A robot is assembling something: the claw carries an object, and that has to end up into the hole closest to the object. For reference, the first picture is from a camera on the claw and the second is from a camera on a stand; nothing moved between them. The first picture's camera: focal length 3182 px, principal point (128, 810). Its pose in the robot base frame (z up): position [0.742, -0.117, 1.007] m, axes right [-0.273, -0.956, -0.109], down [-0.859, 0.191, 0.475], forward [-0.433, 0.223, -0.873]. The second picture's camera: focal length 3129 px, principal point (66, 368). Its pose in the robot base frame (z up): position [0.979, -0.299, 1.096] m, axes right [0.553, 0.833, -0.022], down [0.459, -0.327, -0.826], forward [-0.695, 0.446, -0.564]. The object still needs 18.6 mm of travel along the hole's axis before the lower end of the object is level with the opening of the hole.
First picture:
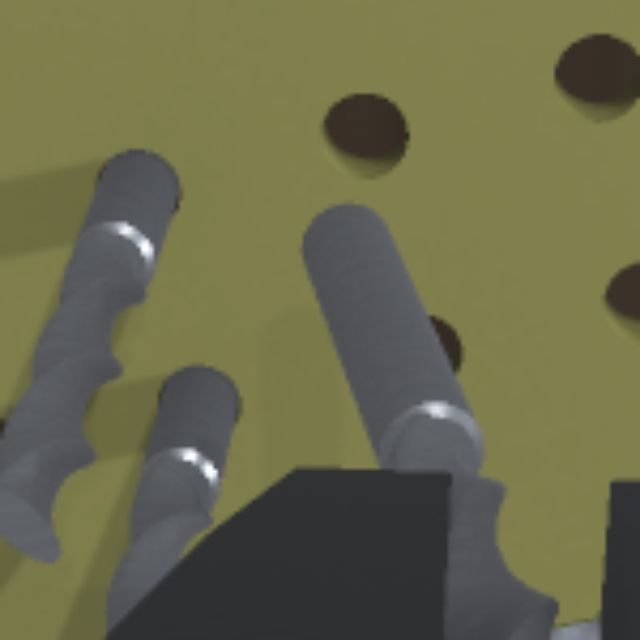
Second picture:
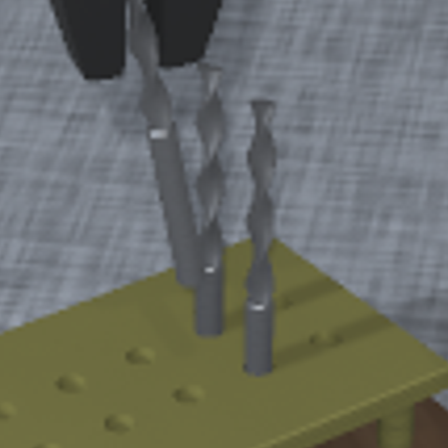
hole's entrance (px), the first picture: (364, 136)
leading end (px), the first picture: (345, 244)
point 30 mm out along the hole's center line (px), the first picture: (331, 356)
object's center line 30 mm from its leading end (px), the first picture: (457, 516)
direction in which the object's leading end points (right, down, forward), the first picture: [-0.07, -0.47, 0.88]
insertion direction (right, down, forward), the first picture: [0.11, -0.48, 0.87]
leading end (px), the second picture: (192, 280)
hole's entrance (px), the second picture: (189, 394)
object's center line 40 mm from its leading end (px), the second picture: (138, 20)
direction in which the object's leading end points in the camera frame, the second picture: [0.19, 0.77, 0.61]
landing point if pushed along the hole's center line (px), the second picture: (192, 398)
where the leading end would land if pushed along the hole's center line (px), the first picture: (364, 119)
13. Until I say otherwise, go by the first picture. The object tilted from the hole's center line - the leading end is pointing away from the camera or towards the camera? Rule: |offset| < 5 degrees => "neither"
neither
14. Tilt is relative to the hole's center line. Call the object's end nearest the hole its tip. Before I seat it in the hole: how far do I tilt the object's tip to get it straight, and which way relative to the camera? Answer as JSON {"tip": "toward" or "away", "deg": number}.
{"tip": "toward", "deg": 1.8}
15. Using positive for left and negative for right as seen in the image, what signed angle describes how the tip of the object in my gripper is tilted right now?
10.0°
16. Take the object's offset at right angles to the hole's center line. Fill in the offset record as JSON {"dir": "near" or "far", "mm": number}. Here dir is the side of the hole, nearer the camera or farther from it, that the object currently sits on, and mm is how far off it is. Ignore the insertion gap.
{"dir": "near", "mm": 1}
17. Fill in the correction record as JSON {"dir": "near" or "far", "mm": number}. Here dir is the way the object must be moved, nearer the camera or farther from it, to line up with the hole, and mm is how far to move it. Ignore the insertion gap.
{"dir": "far", "mm": 1}
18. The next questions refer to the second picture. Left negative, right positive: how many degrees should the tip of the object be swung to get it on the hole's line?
-9.4°
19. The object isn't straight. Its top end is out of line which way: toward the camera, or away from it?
toward
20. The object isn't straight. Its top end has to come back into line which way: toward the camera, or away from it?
away
